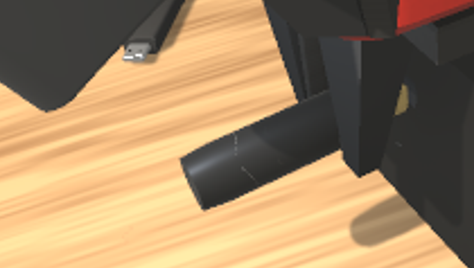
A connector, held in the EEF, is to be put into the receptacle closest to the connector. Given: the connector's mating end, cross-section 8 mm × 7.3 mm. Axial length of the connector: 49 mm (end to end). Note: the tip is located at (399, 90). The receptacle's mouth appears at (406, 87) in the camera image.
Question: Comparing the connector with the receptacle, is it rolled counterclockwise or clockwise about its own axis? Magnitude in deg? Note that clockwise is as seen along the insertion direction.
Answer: Can't tell exactly from this view: somewhere between 21 degrees clockwise and 8 degrees counterclockwise. A closer look or another angle would help.
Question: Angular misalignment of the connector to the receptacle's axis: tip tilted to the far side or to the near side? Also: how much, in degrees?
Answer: 0 degrees
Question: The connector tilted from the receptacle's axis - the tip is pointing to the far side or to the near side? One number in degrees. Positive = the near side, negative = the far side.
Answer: 0
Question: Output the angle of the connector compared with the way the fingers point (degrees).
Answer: 92
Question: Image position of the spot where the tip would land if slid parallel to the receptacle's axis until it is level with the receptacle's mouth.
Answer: (406, 87)
